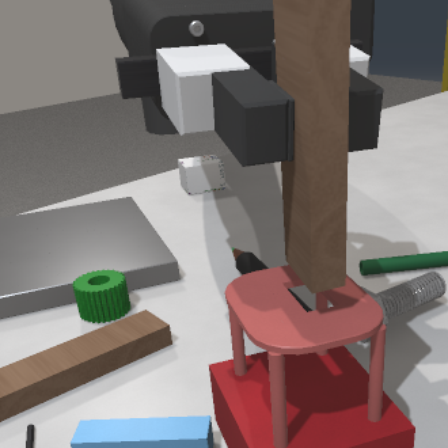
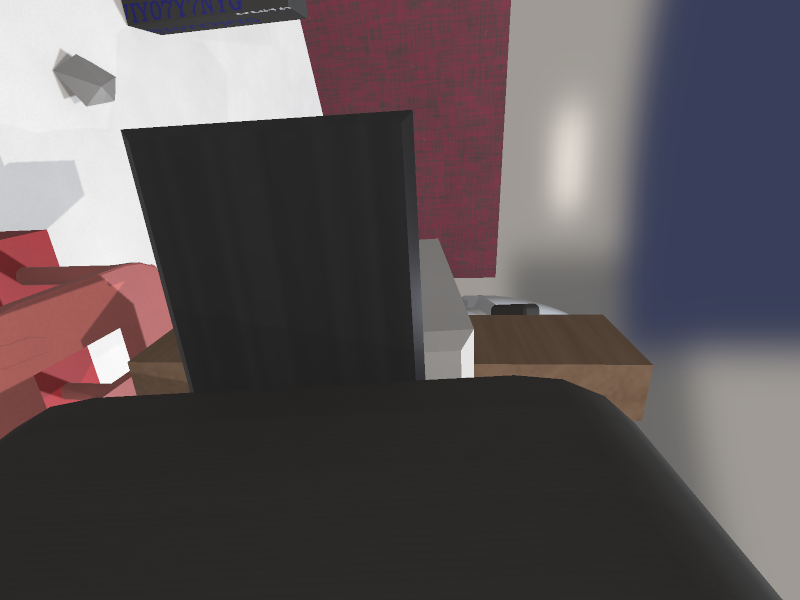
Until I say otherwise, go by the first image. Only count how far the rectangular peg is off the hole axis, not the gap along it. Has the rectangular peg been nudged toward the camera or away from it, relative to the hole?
Toward it
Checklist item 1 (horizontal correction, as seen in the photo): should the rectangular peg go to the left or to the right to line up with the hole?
Left
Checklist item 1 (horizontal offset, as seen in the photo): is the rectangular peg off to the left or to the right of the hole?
Right
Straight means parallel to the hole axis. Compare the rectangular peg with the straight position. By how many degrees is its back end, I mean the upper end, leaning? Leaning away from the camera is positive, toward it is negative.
-5°
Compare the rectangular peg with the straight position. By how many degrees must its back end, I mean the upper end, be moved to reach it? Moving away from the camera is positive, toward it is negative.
+5°
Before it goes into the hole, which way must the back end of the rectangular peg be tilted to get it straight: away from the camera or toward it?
The back end must be tilted 5° away from the camera.
